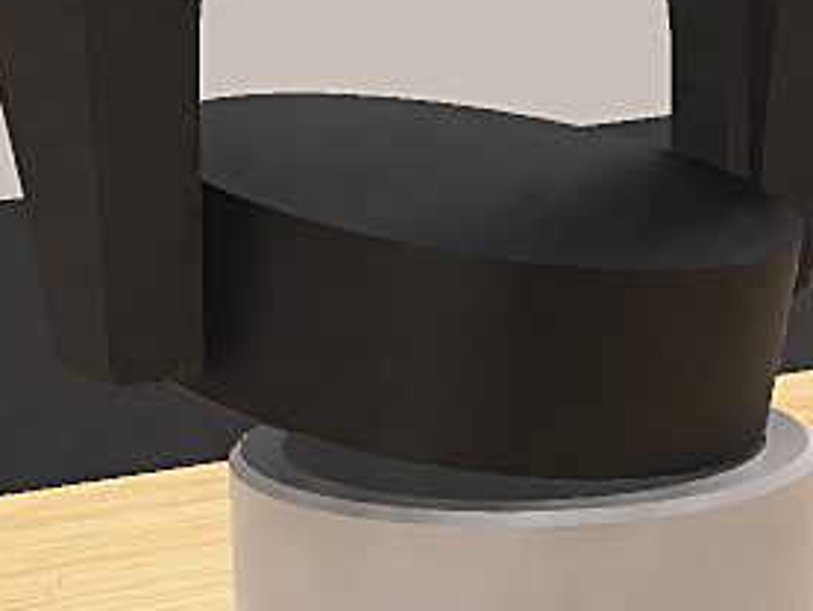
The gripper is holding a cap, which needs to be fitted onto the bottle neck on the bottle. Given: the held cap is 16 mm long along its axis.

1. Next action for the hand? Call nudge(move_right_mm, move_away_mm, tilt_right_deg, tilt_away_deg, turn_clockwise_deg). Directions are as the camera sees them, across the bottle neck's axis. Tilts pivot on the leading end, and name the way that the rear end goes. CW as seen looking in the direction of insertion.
nudge(5.9, -2.5, -10, 3, 0)
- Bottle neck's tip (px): (521, 439)
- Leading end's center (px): (441, 373)
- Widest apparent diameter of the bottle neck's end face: 567 px
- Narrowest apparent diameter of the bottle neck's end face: 135 px
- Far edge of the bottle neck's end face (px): (517, 376)
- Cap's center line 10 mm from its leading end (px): (462, 249)
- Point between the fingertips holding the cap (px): (449, 336)
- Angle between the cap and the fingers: 12°
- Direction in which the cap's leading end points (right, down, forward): [-0.12, 0.95, 0.30]
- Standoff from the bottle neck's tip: 4.8 mm
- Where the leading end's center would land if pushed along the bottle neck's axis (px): (443, 433)
